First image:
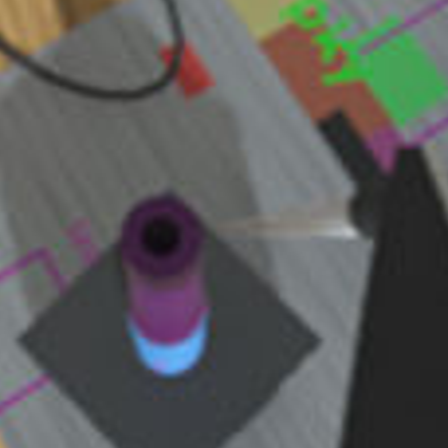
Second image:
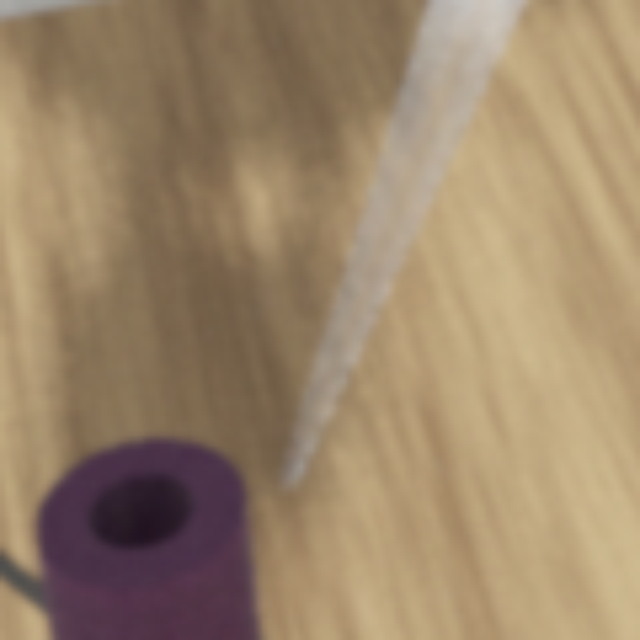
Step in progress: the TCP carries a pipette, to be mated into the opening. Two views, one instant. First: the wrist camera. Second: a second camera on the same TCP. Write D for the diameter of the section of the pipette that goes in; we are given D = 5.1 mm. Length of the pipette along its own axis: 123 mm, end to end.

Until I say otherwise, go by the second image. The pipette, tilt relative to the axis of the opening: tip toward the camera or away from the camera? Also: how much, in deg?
away, 13 deg
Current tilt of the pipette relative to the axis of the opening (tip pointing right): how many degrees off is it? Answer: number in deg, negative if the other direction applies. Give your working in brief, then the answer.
Tip at [287, 482]
30 mm back along its center line: [422, 139]
If it were straight, that would be at [245, 67]
The difference has a component of 162.8 px right
At about 18.58 px/mm, that's 162.8 / 18.58 = 8.8 mm
Its back end leans asin(8.8 / 30) = 17° that way, so its tip points left
So: -17
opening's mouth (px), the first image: [161, 236]
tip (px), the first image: [221, 232]
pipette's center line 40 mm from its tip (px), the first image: [339, 216]
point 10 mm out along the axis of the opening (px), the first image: [160, 223]
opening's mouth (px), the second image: [141, 510]
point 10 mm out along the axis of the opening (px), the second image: [124, 380]
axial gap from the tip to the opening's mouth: 1.9 mm
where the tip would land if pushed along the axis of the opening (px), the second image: [289, 506]
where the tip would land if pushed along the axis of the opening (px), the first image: [220, 234]
